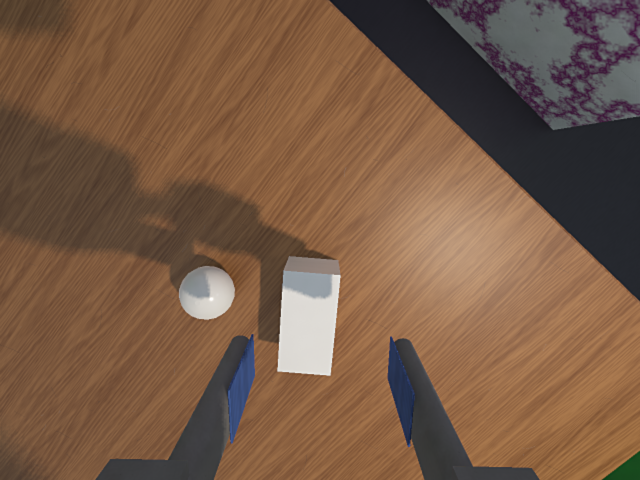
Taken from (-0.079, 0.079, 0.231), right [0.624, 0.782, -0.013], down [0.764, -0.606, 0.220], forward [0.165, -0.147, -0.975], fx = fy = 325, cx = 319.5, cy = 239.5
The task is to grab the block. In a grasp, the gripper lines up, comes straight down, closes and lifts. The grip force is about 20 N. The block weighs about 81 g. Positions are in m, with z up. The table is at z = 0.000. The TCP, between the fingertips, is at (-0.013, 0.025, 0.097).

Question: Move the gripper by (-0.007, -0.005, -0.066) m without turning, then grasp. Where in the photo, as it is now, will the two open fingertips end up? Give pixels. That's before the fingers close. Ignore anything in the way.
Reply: (262, 295) and (356, 296)

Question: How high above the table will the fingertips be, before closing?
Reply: 0.031 m

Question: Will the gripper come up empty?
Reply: No.
